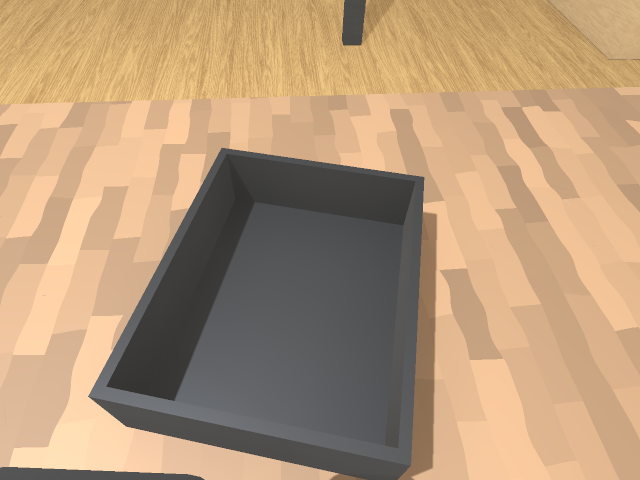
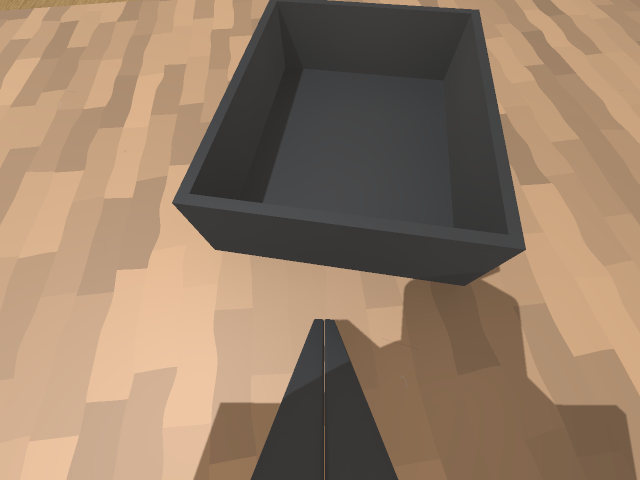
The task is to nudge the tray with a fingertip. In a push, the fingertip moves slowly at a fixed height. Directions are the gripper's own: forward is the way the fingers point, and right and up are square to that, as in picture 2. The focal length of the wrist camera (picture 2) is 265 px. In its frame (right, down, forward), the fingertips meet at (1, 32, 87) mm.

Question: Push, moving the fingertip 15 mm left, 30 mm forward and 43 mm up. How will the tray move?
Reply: It slides, and turns clockwise by about 10° (seen from above).

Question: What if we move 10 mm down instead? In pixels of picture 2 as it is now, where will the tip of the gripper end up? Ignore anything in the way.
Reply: (324, 364)
